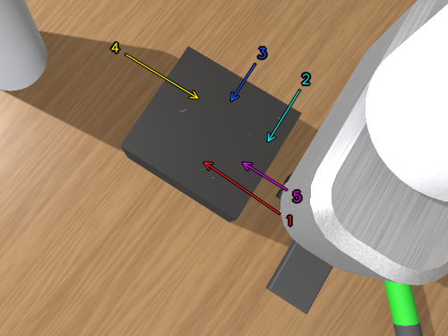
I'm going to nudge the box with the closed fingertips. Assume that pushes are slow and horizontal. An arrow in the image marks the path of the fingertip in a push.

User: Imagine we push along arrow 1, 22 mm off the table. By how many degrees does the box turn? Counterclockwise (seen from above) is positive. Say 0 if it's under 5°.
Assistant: -10
